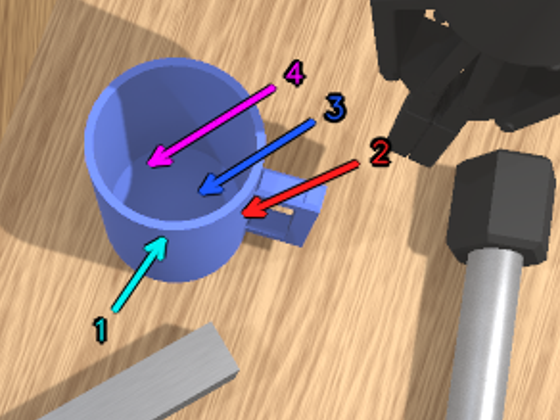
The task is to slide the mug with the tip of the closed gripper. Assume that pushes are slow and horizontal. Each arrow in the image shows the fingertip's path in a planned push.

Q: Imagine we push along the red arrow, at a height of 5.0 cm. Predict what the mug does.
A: It slides, and turns clockwise by about 30° (seen from above).
